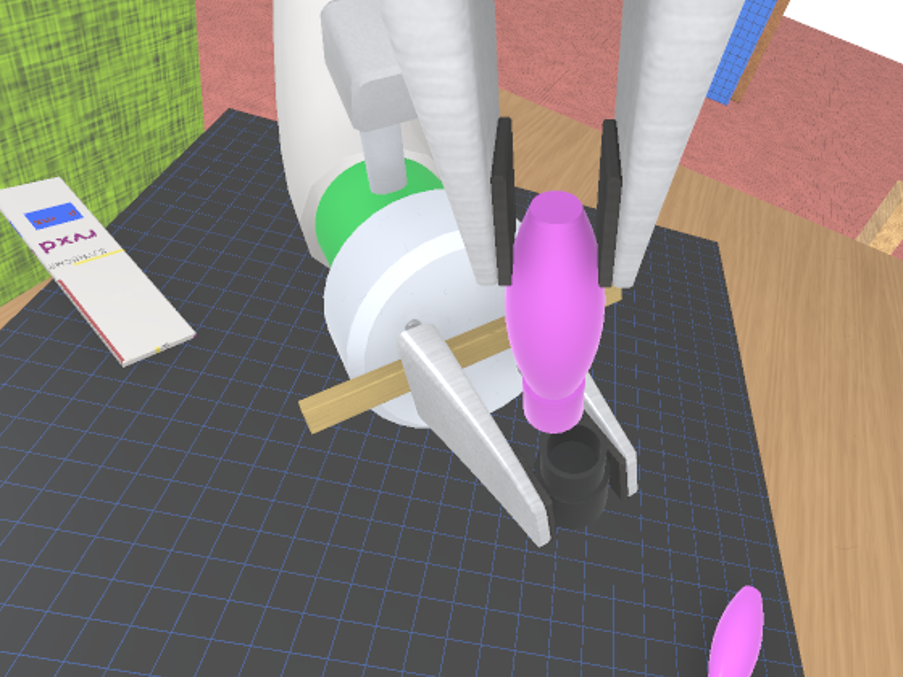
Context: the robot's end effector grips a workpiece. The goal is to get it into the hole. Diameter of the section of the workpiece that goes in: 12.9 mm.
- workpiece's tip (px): (553, 408)
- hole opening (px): (573, 448)
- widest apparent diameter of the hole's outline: 55 px
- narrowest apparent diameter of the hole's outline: 50 px
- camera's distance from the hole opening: 16.3 cm
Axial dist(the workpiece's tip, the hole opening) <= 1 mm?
no
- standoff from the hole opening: 20 mm
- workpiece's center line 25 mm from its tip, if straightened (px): (554, 334)
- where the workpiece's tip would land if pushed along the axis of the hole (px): (552, 454)
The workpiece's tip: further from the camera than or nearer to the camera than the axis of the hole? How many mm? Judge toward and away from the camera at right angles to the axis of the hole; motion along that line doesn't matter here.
2 mm nearer
